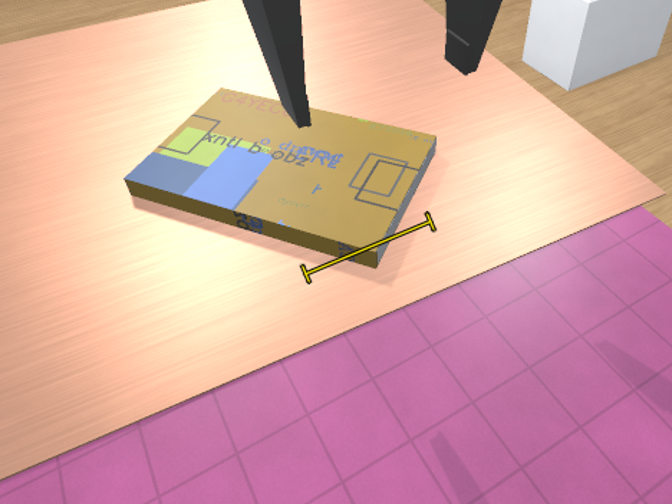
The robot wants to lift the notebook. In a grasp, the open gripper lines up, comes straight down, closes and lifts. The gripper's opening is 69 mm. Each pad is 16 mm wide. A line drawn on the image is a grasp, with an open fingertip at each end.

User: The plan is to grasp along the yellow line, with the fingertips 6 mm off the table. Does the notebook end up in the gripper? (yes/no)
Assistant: no
